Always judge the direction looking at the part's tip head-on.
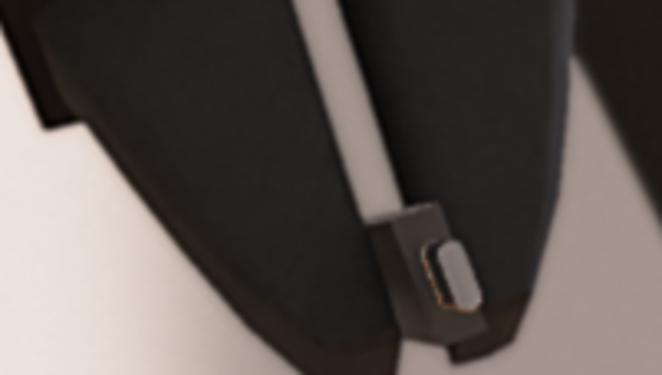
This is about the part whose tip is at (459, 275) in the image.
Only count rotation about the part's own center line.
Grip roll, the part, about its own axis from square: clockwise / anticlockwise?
Anticlockwise
